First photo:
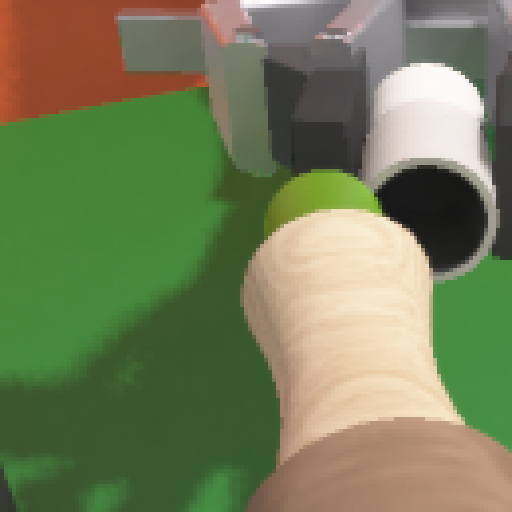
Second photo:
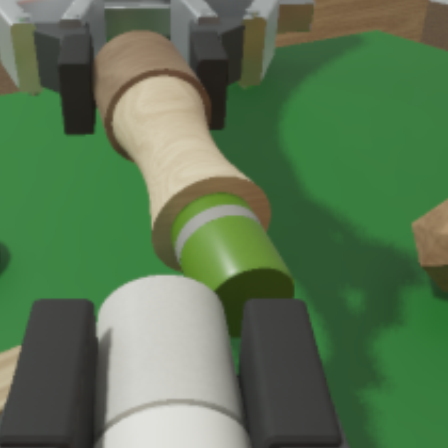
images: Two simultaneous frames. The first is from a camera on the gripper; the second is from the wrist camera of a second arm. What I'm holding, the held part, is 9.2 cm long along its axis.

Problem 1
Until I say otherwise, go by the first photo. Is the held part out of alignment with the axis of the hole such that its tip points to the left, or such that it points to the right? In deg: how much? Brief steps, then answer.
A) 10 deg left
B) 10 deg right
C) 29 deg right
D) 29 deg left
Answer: Tip at [323, 222]
50 mm back along its center line: [370, 439]
If it were straight, that would be at [286, 447]
The difference has a component of 82.5 px to the right
At about 9.62 px/mm, that's 82.5 / 9.62 = 8.6 mm
Its back end leans asin(8.6 / 50) = 10° that way, so its tip points to the left
=> A
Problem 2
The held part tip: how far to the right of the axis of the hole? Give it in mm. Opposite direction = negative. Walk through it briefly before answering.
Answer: Tip at [323, 222], hole at [427, 222]
Gap along the axis ≈ 1.8 mm
Pushed straight in, it lands at [324, 216]
Its miss has a component of 102.7 px to the left
Scale that way ≈ 6.91 px/mm
Offset = 102.7 / 6.91 = 14.9 mm
=> -14.9
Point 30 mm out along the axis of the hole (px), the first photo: [428, 337]
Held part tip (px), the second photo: [249, 304]
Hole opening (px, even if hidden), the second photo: [161, 321]
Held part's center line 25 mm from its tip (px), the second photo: [205, 213]
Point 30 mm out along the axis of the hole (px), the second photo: [152, 209]
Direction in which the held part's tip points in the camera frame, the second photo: [0.25, 0.52, -0.82]
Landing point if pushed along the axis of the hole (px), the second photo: [251, 312]
